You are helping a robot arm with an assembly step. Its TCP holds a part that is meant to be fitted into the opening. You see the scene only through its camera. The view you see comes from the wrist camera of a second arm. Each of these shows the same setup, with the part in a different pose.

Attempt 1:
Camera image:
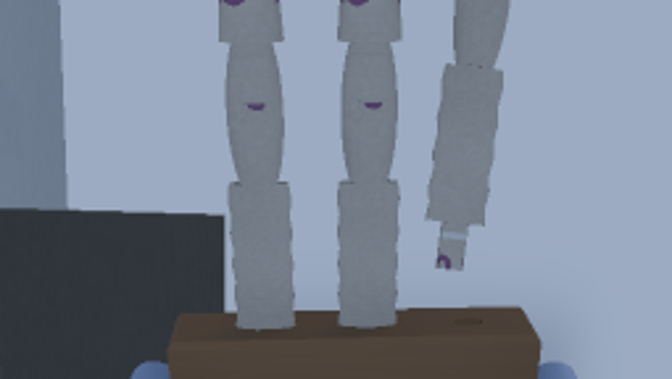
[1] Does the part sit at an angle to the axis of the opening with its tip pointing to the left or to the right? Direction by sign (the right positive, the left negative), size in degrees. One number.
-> -3.8
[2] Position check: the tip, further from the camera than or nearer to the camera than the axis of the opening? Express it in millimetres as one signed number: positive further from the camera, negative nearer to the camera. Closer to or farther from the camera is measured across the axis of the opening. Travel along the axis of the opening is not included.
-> -1
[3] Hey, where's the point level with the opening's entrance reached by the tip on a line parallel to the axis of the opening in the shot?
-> [446, 322]
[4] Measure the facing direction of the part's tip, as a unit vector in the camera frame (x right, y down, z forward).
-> [-0.10, 0.98, 0.19]
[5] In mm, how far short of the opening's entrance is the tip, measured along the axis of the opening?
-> 9 mm

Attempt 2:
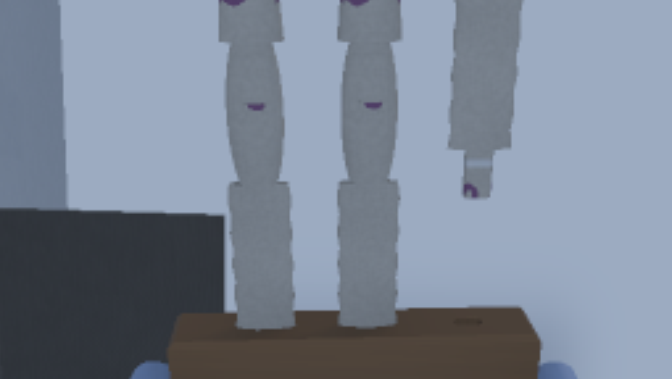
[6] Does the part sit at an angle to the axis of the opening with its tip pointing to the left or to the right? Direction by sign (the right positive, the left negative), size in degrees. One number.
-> 0.0
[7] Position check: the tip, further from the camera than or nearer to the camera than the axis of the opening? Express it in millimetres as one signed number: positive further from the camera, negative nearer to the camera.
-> 0
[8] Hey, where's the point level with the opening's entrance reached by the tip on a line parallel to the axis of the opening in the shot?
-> [467, 321]
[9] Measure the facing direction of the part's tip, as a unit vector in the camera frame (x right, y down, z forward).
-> [0.00, 0.88, 0.48]
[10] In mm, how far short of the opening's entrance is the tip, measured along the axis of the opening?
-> 20 mm

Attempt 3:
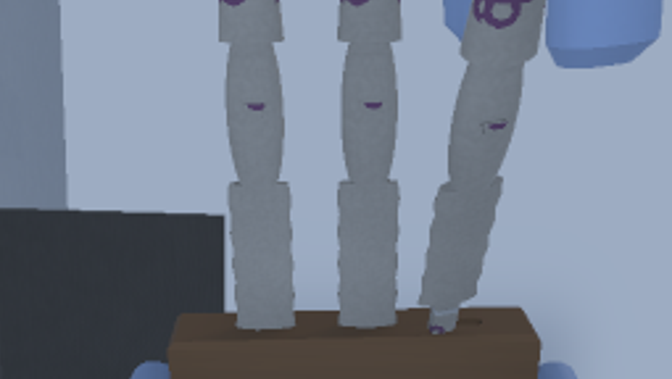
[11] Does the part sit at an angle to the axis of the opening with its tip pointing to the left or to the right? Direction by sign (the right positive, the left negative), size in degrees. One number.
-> -5.9
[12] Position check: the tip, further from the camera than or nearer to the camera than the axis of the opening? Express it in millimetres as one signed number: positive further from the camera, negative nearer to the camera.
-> -5
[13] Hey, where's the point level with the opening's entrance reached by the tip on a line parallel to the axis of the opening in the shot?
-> [441, 331]
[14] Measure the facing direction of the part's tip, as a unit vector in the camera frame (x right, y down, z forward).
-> [-0.05, 0.55, 0.84]
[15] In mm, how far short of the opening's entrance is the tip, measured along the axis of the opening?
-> 1 mm
